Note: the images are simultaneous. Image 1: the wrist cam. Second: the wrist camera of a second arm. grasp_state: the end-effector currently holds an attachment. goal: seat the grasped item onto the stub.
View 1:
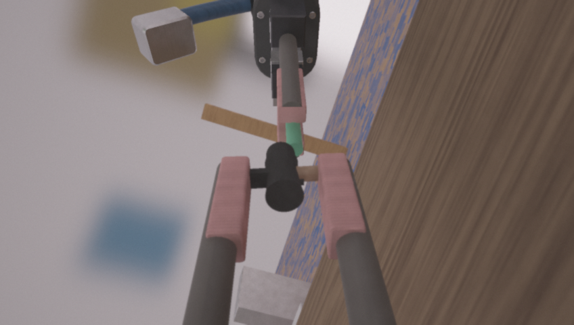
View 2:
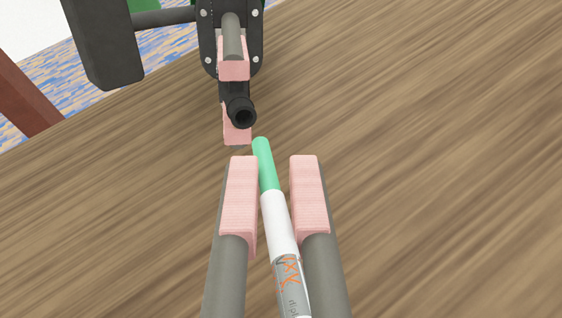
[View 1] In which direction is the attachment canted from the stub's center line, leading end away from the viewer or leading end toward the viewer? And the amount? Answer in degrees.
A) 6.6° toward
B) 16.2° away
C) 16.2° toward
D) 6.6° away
D
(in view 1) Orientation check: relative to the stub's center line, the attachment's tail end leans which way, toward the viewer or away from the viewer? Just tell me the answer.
toward
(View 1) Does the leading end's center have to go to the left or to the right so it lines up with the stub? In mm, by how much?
right, 6 mm
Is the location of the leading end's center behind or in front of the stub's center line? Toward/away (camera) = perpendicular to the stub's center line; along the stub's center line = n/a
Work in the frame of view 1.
in front
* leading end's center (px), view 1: (280, 154)
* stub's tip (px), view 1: (295, 149)
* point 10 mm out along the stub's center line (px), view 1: (296, 162)
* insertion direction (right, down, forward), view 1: [-0.03, -0.58, 0.81]
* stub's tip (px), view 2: (260, 143)
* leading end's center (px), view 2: (244, 117)
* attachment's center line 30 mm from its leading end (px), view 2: (232, 92)
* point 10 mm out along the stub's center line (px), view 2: (257, 131)
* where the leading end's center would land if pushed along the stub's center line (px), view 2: (246, 131)
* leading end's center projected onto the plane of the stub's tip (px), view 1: (280, 139)
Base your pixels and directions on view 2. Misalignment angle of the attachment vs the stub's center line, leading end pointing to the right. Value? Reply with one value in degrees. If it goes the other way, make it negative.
6.9
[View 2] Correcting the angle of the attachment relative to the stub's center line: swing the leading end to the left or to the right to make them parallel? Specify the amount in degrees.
left, 6.9°
